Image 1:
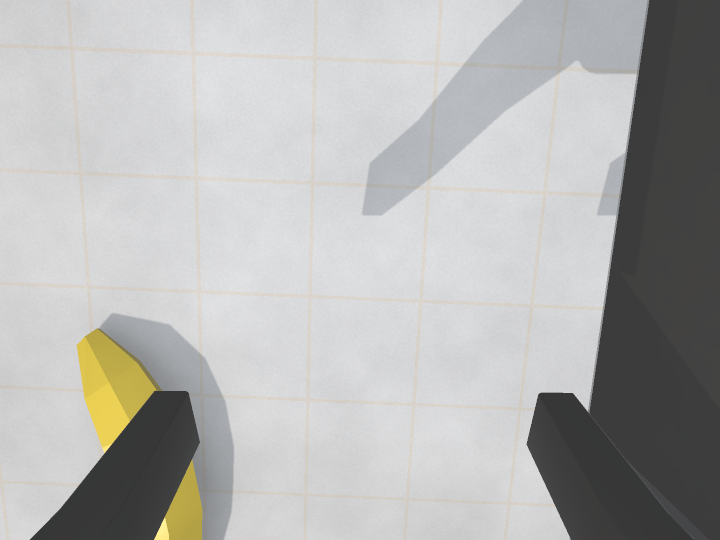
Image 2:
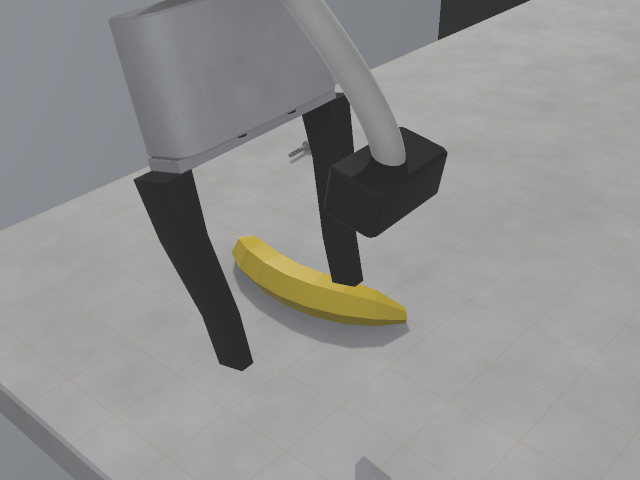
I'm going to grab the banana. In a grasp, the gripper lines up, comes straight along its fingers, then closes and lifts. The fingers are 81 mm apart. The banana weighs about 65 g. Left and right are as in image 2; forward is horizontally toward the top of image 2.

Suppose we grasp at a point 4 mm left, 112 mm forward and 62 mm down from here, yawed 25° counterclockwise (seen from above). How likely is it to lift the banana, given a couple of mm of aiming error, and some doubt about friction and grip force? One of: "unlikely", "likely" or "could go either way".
likely
